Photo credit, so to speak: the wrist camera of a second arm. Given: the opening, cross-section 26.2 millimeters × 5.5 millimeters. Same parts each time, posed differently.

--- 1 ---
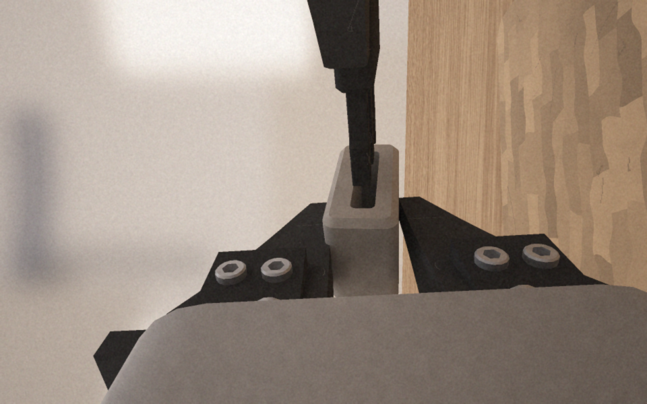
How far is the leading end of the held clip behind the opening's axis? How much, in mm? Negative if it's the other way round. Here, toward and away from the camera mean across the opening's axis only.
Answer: 0.0
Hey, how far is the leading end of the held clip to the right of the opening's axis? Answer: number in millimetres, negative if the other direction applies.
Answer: 0.0
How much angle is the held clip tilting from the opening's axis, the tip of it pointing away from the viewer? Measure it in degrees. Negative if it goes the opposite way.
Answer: 0
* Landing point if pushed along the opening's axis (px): x=366, y=176
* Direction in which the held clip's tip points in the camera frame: [0.11, 0.83, 0.54]

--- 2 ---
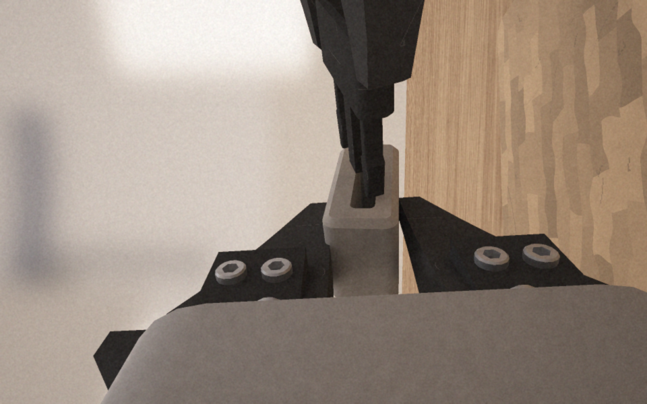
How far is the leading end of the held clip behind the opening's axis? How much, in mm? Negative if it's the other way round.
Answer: +1.4
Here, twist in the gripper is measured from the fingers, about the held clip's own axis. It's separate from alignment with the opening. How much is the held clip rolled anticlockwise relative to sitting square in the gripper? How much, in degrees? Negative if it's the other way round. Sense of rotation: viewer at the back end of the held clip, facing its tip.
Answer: 0
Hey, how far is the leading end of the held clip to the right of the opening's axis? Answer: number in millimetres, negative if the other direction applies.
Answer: -1.2
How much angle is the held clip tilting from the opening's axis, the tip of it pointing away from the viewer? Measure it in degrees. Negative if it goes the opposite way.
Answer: +10
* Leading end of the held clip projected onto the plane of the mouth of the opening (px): x=361, y=174
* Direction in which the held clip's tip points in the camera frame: [0.13, 0.73, 0.68]

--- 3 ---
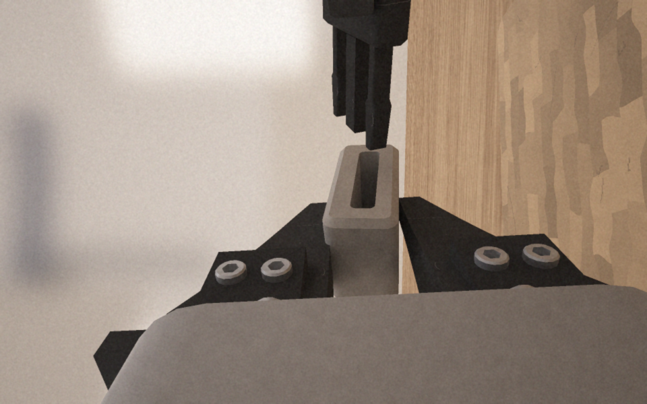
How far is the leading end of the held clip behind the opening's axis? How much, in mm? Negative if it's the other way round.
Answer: +3.4
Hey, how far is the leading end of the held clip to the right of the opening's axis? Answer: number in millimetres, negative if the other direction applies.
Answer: -1.4
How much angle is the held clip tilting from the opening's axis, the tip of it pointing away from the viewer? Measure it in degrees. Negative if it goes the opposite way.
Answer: 0
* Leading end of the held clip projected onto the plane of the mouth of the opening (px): x=360, y=170
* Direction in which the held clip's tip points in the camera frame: [0.03, 0.83, 0.55]
